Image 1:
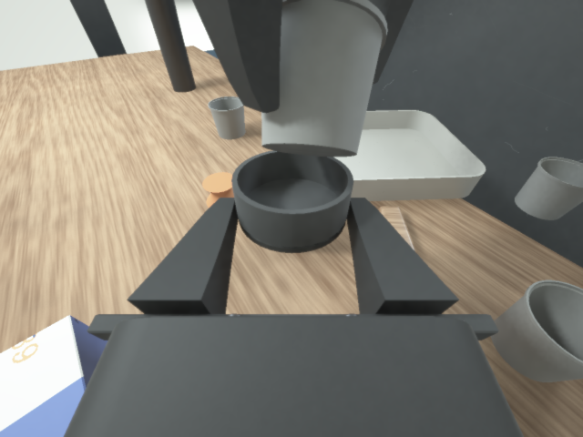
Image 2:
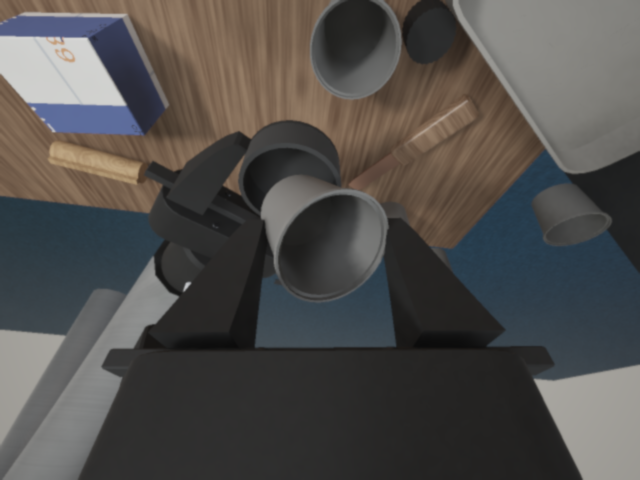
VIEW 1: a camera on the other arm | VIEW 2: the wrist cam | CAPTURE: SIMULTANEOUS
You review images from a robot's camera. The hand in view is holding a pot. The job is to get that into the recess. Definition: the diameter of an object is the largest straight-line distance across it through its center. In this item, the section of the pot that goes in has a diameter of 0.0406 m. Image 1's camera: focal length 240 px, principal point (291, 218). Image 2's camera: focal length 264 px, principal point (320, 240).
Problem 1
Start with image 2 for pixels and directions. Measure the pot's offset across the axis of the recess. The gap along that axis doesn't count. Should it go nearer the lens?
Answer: Yes

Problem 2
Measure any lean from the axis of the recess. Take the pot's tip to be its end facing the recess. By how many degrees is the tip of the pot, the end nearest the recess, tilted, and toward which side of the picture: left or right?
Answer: 21° to the left

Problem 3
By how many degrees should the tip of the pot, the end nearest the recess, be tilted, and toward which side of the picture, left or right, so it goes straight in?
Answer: 21° to the right

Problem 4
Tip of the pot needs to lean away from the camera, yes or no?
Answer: No

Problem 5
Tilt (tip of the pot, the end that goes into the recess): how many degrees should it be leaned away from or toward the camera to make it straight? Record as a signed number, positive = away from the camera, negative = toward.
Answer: -25°

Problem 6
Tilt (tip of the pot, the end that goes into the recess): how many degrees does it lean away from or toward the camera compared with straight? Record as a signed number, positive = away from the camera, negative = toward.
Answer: 25°

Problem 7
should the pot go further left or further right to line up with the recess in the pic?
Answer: further left

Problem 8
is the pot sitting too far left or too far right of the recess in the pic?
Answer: too far right
